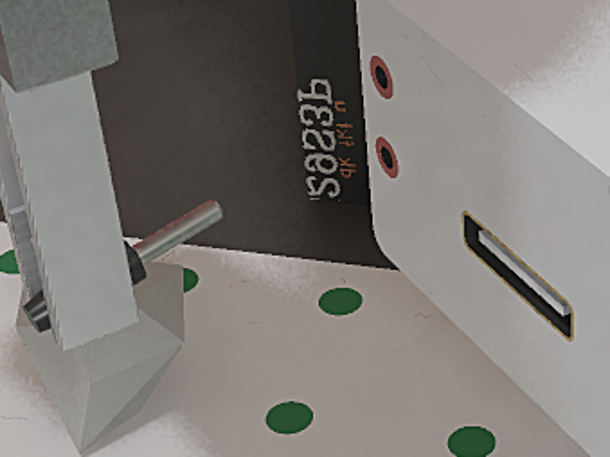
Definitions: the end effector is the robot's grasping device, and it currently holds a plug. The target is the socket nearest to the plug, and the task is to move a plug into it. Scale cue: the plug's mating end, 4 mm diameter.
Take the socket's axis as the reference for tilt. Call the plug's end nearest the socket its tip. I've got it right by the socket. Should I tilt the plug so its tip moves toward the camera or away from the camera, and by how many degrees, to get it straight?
Tip away from the camera, 3°
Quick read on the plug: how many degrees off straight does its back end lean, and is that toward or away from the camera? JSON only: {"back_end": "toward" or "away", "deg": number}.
{"back_end": "away", "deg": 3}
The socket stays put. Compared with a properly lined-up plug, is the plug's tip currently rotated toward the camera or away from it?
The tip is rotated 3° toward the camera.
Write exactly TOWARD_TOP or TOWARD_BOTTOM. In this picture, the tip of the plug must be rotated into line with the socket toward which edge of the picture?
TOWARD_BOTTOM
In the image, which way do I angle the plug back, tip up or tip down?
Tip down
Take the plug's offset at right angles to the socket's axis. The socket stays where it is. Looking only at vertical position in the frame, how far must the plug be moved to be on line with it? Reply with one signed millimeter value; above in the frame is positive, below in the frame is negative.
-2.4 mm
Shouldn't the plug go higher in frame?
No
